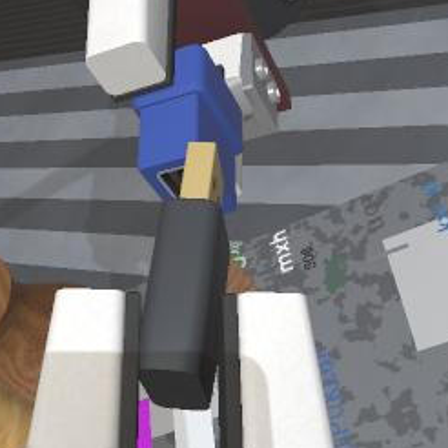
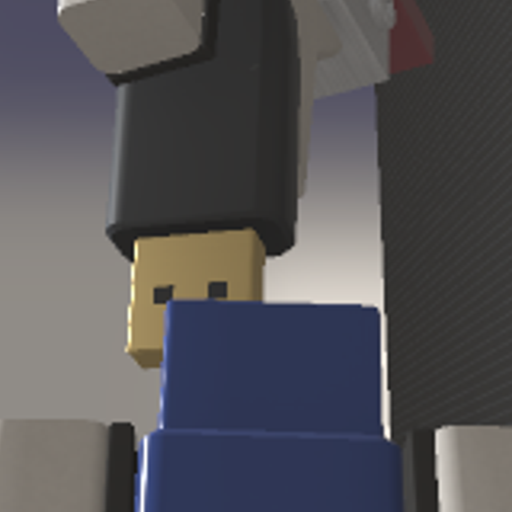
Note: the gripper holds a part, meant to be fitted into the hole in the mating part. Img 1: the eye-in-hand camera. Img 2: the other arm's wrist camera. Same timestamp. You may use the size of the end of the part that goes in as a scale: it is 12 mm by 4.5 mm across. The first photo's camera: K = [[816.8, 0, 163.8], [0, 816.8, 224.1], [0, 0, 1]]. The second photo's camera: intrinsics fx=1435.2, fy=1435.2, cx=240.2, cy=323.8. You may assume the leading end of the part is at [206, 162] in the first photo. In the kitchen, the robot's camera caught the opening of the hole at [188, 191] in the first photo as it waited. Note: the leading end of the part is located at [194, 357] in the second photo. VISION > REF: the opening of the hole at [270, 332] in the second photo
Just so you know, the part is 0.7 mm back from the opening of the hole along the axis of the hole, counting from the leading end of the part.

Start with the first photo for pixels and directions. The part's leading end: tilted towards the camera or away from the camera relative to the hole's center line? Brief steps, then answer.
If it were straight, the part would be seen about 52° from end-on
It's seen about 56° from end-on
Its tail end leans 56 - 52 = 4° away from the camera, so its leading end points towards the camera
=> towards
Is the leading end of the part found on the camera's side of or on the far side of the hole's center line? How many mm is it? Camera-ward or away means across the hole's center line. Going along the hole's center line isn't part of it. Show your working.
The first photo: leading end at [206, 162], hole at [188, 191]
The second photo: leading end at [194, 357], hole at [270, 332]
Let g be the gap along the axis, d the offset away from the first photo's camera, and s the offset to the right in the first photo
s ≈ 3.0 mm
In the first photo it looks -4.7 mm out along the axis: 0.81 g + 0.58 d - 0.01 s = -4.7
In the second photo it looks -7.2 mm across the axis (right is positive): 0.93 d + 0.37 s = -7.2
Solving: g = 0.6 mm, d = -8.9 mm
=> 8.9 mm to the camera's side
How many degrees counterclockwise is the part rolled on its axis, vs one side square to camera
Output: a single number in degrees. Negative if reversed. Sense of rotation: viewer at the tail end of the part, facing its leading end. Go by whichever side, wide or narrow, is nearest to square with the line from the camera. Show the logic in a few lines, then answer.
Across its leading end, its midline runs from [193, 162] to [220, 163]
Square to the camera, that would run from [193, 160] to [220, 164]
So it's rolled about 12° counterclockwise
=> 12
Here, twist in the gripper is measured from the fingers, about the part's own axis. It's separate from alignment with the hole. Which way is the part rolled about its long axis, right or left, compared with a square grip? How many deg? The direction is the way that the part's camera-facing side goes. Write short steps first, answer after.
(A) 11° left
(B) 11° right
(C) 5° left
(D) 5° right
Across its leading end, its midline runs from [193, 162] to [220, 163]
Square in the fingers, that would run from [193, 160] to [220, 164]
So it's rolled about 11° left
=> A
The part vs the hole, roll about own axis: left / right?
right
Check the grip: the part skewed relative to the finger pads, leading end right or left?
right
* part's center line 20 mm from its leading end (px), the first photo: [191, 272]
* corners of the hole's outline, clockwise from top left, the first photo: [158, 174], [187, 166], [216, 207], [189, 213]
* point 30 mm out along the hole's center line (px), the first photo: [186, 351]
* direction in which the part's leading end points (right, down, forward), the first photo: [0.14, -0.86, 0.48]
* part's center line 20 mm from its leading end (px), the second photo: [204, 170]
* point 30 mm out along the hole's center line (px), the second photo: [275, 75]
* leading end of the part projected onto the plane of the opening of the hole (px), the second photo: [193, 364]
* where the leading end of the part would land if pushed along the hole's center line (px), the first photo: [206, 159]
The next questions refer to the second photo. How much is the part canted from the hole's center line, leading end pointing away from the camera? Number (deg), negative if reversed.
8
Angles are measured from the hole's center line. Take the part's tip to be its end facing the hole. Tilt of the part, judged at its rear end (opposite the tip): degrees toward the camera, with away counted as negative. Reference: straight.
8°
